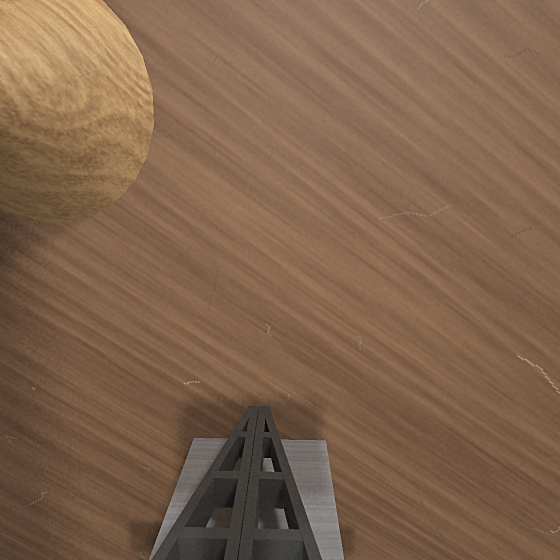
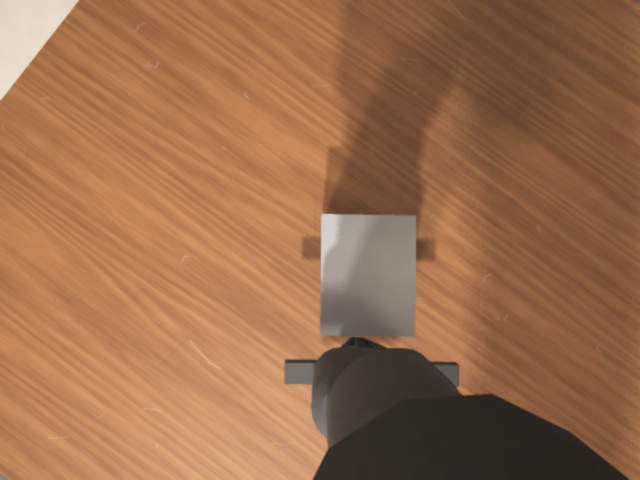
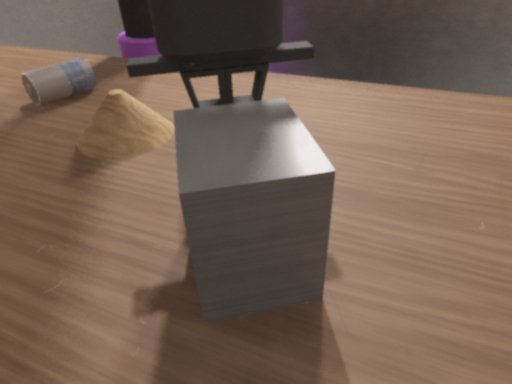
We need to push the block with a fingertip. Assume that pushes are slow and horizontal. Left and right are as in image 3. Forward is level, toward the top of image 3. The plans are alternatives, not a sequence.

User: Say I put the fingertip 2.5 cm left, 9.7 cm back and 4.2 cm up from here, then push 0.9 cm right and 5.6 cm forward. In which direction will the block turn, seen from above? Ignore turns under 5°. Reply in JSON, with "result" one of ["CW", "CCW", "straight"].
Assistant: {"result": "CW"}

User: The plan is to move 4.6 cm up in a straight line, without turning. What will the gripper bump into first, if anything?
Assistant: Nothing

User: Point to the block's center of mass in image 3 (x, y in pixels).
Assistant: (246, 202)

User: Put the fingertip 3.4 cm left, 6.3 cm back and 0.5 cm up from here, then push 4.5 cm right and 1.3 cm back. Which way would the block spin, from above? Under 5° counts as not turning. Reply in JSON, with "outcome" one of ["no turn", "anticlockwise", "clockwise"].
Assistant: {"outcome": "anticlockwise"}

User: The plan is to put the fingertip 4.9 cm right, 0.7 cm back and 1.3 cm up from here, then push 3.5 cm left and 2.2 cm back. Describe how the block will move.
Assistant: It slides, and turns counterclockwise by about 30° (seen from above).

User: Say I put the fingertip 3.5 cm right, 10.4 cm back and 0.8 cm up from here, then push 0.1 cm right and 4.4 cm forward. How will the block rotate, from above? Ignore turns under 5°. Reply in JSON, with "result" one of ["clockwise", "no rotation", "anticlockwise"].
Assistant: {"result": "anticlockwise"}

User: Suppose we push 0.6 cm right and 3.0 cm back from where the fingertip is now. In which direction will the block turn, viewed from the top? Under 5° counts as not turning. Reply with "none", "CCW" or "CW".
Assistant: none

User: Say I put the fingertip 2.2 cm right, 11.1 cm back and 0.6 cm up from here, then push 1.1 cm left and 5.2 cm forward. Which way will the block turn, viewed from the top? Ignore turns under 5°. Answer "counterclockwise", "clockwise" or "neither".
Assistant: neither

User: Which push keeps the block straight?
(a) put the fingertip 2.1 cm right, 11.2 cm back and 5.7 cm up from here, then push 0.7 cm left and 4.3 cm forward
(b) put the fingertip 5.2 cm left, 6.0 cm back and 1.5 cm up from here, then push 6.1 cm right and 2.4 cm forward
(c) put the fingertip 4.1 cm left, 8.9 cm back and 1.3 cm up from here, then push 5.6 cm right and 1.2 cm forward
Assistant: (a)

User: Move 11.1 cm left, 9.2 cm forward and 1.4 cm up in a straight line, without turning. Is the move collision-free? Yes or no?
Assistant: No

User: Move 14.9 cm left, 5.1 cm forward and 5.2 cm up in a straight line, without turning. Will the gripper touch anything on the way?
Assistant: No

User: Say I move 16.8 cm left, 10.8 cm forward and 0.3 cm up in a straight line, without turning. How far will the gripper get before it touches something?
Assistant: About 11.0 cm
